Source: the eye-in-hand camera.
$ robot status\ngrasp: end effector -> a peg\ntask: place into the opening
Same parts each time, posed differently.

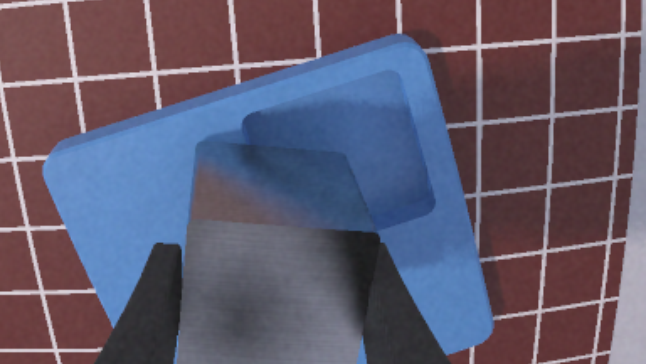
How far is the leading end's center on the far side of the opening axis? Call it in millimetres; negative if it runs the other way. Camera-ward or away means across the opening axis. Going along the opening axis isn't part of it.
9.5
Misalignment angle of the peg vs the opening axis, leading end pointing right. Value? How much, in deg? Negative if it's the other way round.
-2
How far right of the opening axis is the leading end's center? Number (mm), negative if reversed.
-21.3
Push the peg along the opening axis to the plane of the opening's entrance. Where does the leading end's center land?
(264, 211)

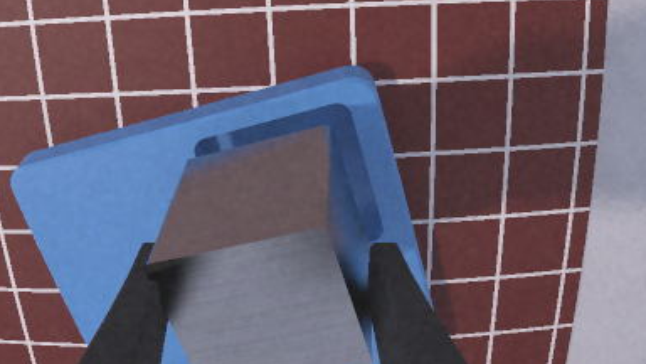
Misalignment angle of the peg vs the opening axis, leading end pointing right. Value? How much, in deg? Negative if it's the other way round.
3
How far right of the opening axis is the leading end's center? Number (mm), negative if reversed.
-2.9
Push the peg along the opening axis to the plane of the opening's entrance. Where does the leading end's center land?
(280, 191)

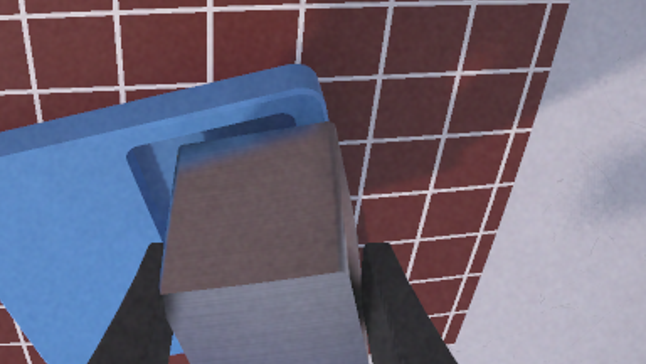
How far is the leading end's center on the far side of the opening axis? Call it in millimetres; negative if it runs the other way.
-1.2
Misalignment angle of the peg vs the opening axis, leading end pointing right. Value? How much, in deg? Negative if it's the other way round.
8
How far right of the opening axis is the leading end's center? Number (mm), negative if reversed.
11.0
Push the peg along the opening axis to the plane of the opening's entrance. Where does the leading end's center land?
(268, 180)

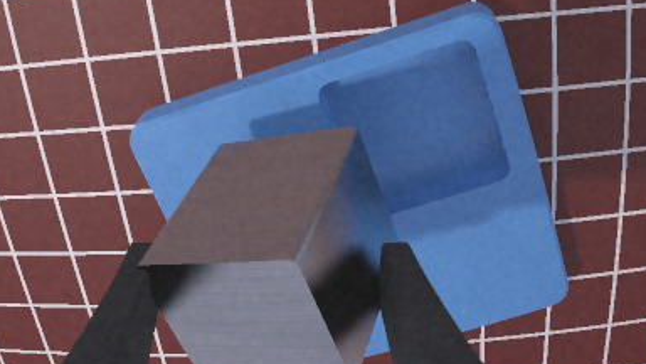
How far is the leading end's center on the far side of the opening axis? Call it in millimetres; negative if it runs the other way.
10.6
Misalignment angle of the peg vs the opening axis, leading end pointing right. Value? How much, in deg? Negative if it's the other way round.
14
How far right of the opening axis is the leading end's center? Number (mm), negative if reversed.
-27.5
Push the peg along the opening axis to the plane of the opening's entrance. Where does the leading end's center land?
(313, 169)

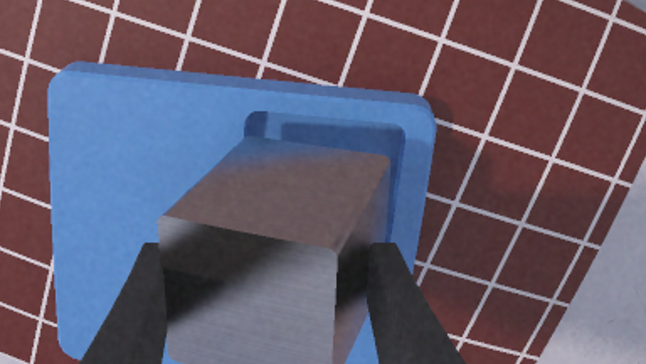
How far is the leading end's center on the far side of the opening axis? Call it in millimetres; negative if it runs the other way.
1.5
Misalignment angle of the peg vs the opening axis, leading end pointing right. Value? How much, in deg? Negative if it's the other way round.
16
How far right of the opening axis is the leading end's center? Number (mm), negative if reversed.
-1.1
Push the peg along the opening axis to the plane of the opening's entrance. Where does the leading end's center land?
(314, 196)

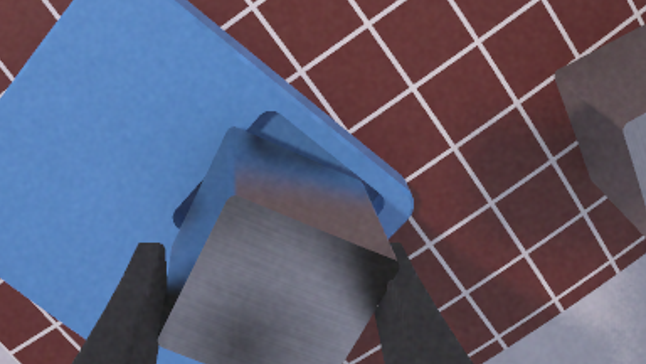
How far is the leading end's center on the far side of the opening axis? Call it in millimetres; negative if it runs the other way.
-0.6
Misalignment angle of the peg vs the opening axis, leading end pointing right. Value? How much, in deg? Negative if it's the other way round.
-2
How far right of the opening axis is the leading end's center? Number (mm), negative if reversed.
-3.1
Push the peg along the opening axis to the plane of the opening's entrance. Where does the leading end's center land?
(266, 210)

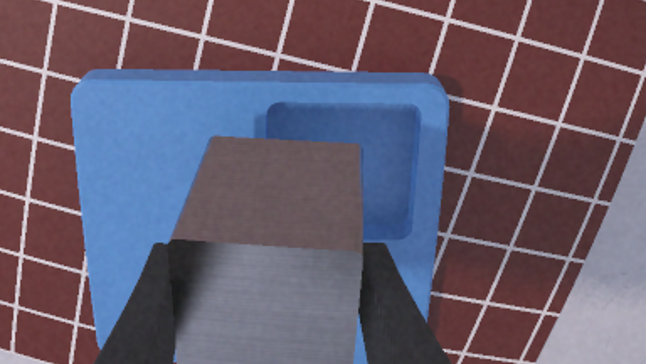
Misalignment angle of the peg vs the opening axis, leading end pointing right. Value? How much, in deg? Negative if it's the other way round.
5
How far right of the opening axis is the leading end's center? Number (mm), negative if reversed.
-15.7
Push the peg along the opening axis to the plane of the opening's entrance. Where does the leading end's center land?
(285, 174)
